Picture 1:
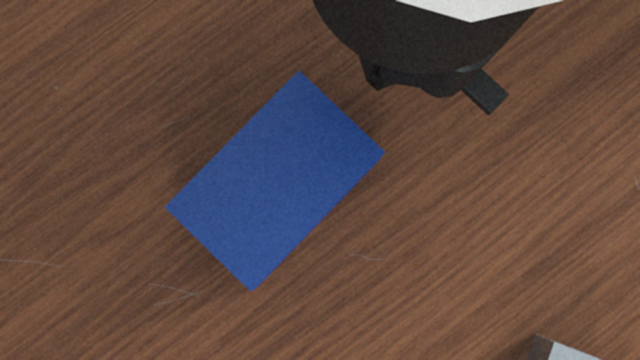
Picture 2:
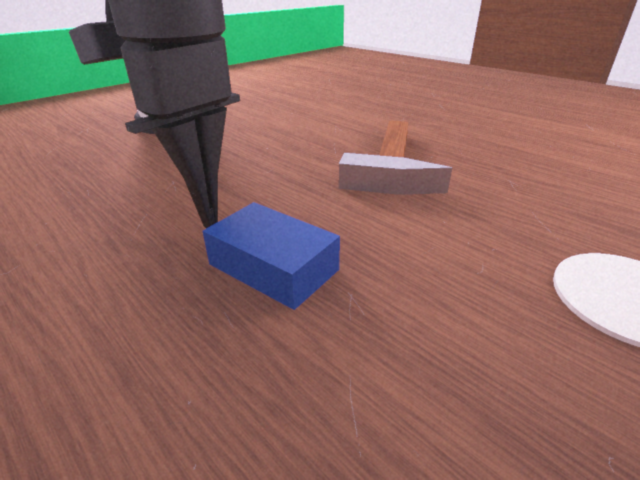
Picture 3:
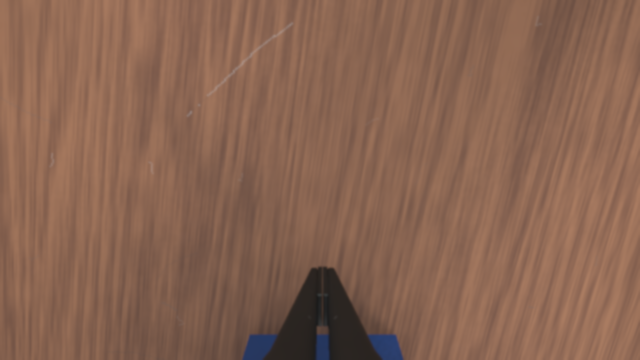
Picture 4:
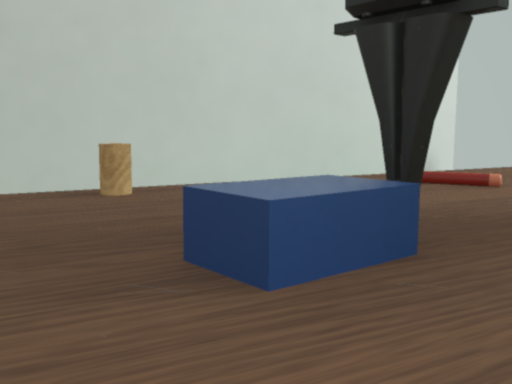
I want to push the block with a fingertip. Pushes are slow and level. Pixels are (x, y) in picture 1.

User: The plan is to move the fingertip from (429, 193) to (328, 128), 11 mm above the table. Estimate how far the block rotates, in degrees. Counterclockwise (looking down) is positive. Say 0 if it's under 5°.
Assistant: 29
